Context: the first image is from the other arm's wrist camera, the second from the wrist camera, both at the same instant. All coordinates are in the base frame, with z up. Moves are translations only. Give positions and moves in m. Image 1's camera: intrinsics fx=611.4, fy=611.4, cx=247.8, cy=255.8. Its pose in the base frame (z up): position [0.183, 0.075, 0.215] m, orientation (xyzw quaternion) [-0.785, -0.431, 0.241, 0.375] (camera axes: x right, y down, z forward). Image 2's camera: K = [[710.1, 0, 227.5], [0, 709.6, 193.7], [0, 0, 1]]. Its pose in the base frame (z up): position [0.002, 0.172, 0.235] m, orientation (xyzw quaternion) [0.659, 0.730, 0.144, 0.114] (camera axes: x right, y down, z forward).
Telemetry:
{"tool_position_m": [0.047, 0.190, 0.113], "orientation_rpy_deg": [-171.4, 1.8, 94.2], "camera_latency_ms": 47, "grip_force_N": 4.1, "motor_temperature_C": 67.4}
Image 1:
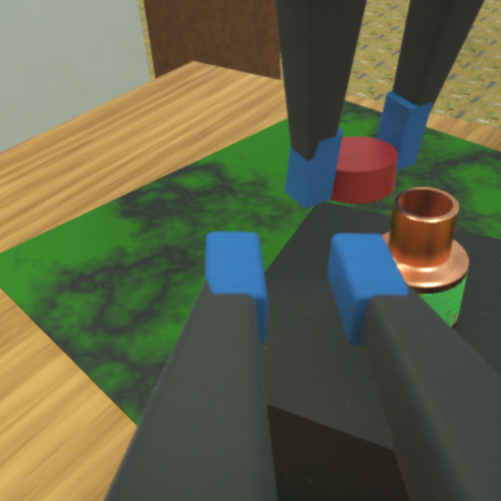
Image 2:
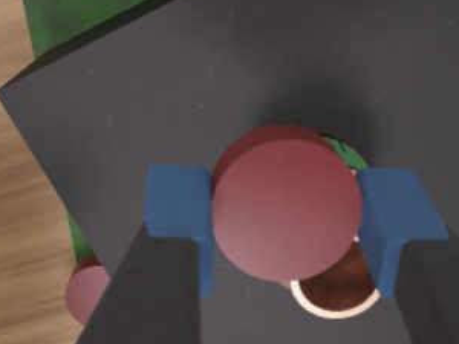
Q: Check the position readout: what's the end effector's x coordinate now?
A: 0.047
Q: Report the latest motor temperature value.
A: 67.4 C
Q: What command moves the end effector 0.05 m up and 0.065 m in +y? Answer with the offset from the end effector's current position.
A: [0.000, 0.065, 0.050]
